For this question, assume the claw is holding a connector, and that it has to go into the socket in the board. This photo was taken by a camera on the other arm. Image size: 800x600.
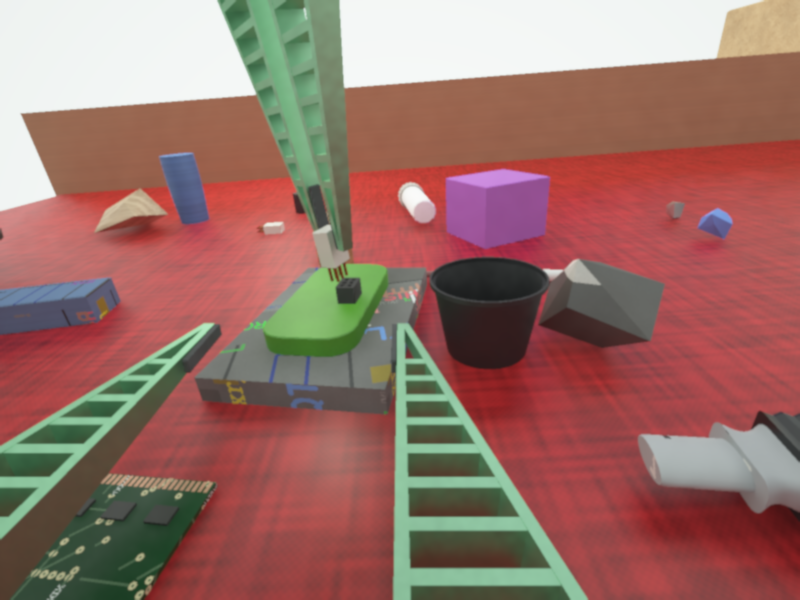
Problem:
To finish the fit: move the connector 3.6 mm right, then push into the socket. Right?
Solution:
Not yet. Tilt the connector's back end 6° right, pivoting on its tip. Twist it 17° counterclockwise, as seen from its back end. Then make that move, and guide it straight in.
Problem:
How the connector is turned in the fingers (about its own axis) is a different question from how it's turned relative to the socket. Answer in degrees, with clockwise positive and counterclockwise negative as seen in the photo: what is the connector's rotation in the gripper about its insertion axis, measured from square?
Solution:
-24°
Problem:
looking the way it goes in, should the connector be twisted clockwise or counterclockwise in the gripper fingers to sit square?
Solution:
clockwise
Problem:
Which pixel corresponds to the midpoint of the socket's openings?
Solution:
[347, 282]
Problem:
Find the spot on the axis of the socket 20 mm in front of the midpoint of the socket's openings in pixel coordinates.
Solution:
[342, 242]
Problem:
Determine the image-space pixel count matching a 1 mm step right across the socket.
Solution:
2.1
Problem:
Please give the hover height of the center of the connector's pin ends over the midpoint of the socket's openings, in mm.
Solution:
2.8
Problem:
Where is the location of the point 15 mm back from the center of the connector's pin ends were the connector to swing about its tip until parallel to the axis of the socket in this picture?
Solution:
[335, 247]
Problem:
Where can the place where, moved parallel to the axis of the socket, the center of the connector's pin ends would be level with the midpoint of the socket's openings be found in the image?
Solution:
[340, 283]
